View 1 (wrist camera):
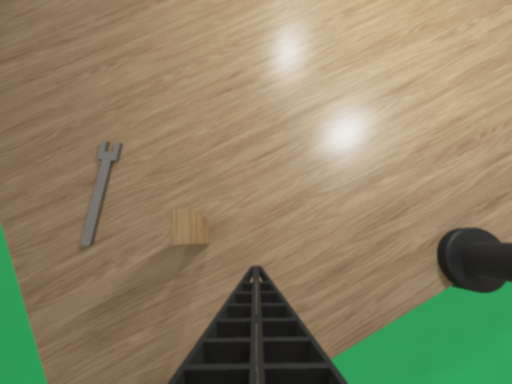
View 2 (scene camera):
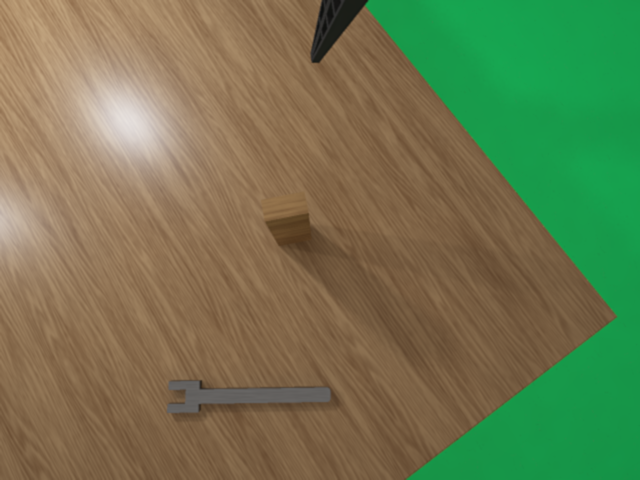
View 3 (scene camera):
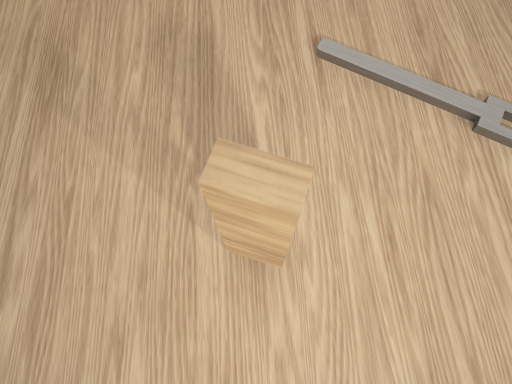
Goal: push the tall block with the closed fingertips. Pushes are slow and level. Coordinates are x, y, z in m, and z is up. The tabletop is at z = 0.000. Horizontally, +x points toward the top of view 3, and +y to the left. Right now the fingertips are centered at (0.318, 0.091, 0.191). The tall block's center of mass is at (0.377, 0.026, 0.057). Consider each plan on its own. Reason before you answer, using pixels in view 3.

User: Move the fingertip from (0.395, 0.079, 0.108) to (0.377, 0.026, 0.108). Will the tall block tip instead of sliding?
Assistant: Center of mass: (258, 220)
Path: (123, 139) to (257, 180)
The push is 0.108 m up, and the edge of the base is 0.019 m past the center of mass.
Tipping takes table friction over about 0.2, and most tables have more.
Answer: Yes

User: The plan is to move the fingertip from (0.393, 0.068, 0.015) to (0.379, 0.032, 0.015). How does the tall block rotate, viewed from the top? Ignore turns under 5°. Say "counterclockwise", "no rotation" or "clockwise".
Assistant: Center of mass: (258, 220)
Path: (193, 215) to (249, 237)
The line of the push goes through the center of mass.
That leaves almost no lever to turn it.
Answer: no rotation

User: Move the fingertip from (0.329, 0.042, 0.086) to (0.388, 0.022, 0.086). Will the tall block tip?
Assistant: Center of mass: (258, 220)
Path: (216, 320) to (267, 178)
The push is 0.086 m up, and the edge of the base is 0.010 m past the center of mass.
Tipping takes table friction over about 0.1, and most tables have more.
Answer: Yes
